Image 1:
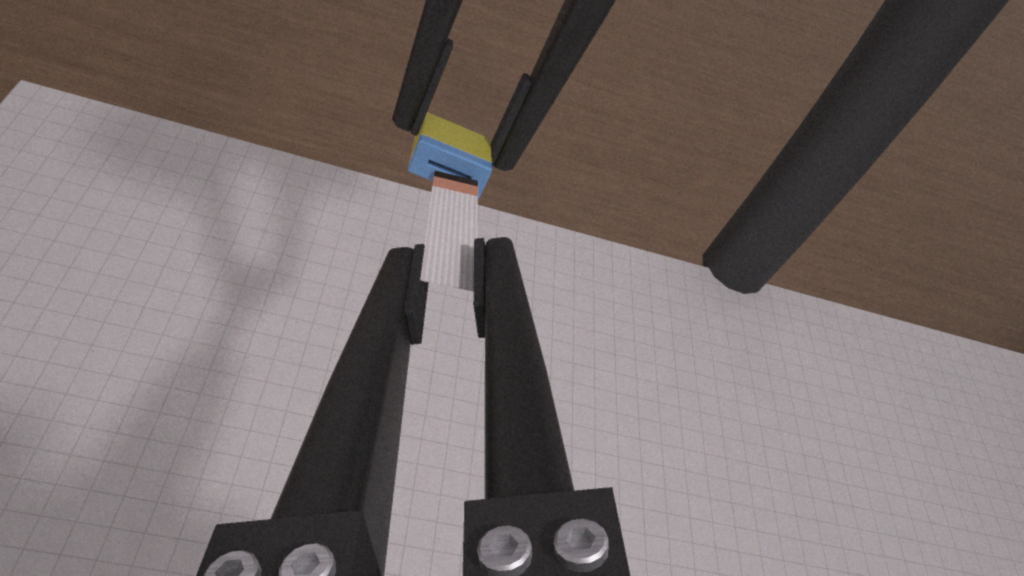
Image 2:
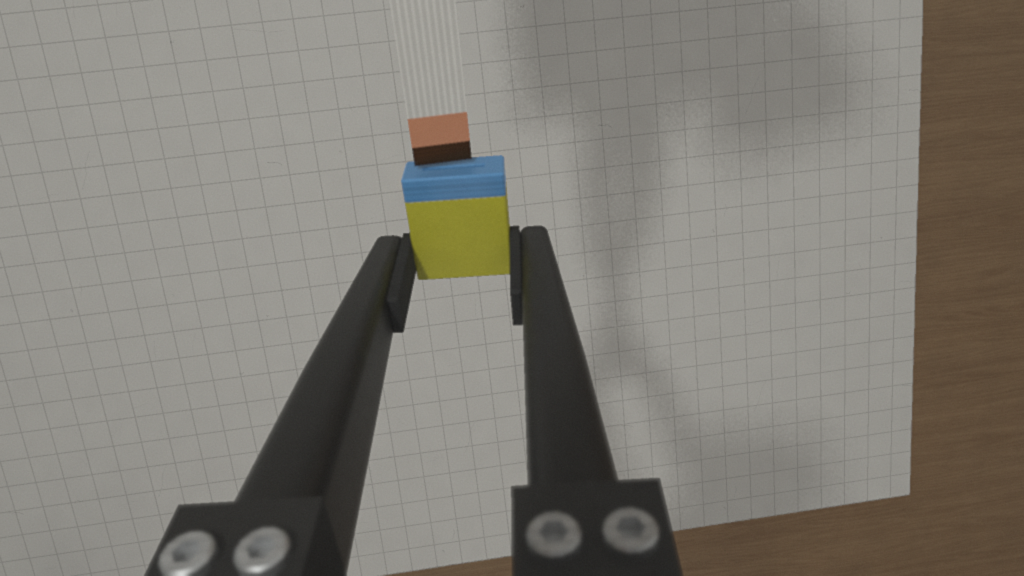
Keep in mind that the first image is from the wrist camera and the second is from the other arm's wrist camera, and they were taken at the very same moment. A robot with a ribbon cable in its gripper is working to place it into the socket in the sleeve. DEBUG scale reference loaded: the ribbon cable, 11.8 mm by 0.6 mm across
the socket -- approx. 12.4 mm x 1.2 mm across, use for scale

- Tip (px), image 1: (456,176)
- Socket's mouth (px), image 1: (449,170)
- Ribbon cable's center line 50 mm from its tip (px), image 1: (449,270)
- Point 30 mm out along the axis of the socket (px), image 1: (445,220)
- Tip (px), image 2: (443,162)
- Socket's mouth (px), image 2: (453,167)
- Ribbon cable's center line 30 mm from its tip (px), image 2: (423,9)
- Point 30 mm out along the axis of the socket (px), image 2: (434,15)
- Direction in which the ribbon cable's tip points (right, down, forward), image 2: [0.07, 0.83, 0.55]
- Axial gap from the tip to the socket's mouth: 1.1 mm
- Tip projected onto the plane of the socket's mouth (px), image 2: (443,166)
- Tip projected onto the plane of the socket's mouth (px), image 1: (456,174)
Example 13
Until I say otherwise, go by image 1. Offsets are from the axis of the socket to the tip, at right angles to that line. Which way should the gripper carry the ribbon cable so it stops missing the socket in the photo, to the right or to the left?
It should carry it to the left.
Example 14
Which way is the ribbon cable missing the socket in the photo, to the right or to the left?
It's missing it to the right.
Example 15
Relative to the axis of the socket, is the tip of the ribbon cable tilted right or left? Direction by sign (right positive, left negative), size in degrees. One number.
0.2
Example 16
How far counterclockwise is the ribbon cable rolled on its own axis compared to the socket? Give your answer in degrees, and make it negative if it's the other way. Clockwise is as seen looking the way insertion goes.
9.1
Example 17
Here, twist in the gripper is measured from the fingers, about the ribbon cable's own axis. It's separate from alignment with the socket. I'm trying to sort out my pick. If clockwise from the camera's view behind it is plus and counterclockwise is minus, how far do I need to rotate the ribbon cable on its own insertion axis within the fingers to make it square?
-20.7°
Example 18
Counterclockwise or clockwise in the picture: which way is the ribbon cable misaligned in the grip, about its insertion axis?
clockwise
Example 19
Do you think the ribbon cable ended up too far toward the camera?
No
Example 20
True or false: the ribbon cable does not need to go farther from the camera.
True
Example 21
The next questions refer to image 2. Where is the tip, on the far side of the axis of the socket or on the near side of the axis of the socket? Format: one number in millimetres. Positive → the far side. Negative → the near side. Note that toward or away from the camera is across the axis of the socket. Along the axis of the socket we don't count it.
0.6
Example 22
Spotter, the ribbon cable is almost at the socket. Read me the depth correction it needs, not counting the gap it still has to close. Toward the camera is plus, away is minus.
+0.6 mm
